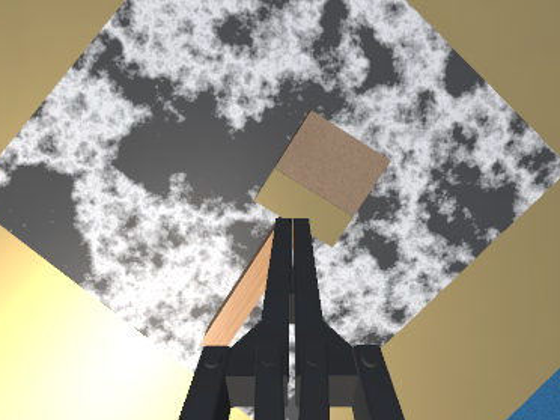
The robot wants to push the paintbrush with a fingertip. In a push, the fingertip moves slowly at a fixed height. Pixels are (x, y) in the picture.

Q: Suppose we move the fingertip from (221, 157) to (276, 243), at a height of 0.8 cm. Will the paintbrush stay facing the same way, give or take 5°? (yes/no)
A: no
